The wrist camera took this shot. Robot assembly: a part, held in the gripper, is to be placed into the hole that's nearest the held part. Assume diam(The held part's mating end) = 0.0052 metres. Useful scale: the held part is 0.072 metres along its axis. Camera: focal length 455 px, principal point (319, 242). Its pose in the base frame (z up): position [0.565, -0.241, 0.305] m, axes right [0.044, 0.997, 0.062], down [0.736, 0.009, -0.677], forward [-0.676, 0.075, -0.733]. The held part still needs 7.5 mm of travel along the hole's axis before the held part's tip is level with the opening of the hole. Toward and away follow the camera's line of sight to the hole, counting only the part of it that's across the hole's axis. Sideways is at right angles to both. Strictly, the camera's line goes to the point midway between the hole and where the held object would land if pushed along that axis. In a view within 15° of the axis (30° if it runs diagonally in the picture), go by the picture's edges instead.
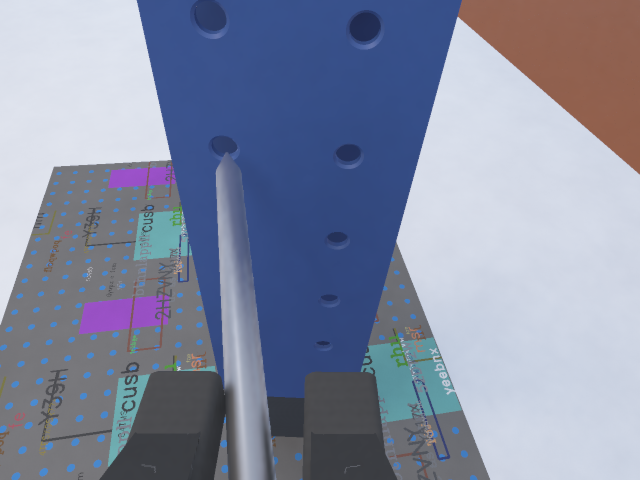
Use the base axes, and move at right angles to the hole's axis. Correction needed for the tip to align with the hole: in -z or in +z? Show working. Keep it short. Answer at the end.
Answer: Move right ≈ -0.9 mm, along [0.06, 0.95, -0.29]
Move away from the camera ≈ 4.7 mm, along [-0.02, -0.29, -0.96]
z: -0.9 × -0.29 + 4.7 × -0.96 = -4.3 mm
=> -z

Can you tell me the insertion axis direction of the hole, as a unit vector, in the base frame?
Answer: [-1.00, 0.06, 0.00]

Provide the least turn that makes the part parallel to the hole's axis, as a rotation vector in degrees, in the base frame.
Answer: [0, 5, -12]

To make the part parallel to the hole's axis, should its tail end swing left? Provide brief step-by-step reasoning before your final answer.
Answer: Tip at (227, 153)
50 mm back along its center line: (241, 339)
If it were straight, that would be at (172, 359)
The difference has a component of 59.2 px right
At about 7.09 px/mm, that's 59.2 / 7.09 = 8.3 mm
Its tail end leans asin(8.3 / 50) = 10° that way, so its tip points left
=> Yes

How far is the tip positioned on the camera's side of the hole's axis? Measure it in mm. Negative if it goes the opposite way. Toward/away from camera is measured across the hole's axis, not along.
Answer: 4.7

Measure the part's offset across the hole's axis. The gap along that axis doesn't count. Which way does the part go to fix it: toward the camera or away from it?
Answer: Away from the camera, 4.7 mm.

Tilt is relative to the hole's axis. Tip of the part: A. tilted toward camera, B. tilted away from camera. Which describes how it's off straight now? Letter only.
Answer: B

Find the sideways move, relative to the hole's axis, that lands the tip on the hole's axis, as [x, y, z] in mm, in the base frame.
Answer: [-0.1, -2.2, -4.2]

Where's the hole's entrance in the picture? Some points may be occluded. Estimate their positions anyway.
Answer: (224, 148)

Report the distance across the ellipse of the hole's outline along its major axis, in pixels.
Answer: 27 px

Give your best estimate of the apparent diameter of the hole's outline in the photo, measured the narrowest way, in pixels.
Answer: 20 px

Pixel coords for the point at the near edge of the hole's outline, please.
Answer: (226, 138)

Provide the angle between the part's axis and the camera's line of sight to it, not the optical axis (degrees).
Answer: 31 degrees

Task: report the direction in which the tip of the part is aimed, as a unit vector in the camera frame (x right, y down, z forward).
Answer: [-0.19, -0.67, 0.72]

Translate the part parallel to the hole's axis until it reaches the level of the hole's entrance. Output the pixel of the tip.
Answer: (232, 134)

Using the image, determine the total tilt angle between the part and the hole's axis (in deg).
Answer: 13 degrees
